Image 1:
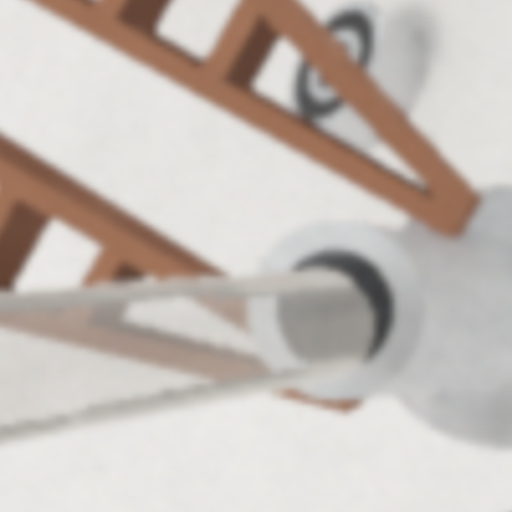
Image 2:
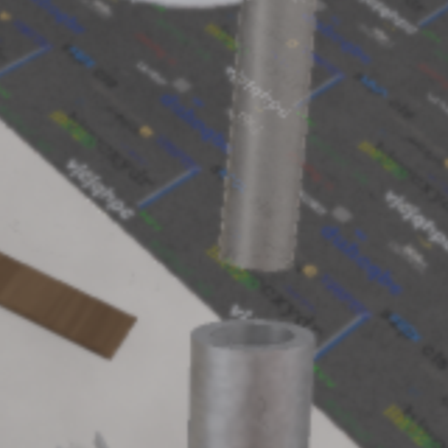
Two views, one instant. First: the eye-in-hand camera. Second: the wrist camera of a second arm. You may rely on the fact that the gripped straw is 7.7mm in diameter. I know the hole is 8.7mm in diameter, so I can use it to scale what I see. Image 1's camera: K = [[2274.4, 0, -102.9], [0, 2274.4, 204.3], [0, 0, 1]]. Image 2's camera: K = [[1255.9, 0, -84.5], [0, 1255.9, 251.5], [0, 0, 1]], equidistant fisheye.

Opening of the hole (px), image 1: (334, 309)
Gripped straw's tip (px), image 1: (319, 325)
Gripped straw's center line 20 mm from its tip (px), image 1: (200, 341)
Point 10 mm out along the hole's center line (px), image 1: (290, 307)
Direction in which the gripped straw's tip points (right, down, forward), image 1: [0.52, 0.00, 0.86]
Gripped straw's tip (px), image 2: (255, 262)
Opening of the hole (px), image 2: (252, 334)
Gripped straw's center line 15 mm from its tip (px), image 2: (269, 115)
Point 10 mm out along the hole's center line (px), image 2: (255, 237)
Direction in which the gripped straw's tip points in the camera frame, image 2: [-0.05, 0.98, 0.21]
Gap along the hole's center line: 7.2 mm
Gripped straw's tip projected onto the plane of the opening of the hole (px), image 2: (253, 330)
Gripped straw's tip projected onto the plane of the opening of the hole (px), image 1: (349, 326)
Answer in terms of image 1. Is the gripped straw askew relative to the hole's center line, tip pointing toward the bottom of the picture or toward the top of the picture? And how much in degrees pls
Up, 3 deg
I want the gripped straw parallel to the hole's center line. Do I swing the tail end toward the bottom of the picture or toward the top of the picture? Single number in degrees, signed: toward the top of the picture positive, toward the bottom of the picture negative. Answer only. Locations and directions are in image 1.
3
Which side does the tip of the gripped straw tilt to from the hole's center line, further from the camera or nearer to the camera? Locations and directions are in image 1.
Nearer
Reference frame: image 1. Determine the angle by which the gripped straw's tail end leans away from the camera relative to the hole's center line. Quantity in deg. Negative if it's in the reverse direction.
3
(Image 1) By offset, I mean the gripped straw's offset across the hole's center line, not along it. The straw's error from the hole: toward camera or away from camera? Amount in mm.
Toward camera, 1.1 mm.
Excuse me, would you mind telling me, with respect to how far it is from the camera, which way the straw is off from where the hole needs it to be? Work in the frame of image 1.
Too near the camera
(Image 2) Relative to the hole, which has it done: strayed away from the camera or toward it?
away
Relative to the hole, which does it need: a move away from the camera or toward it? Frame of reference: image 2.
toward
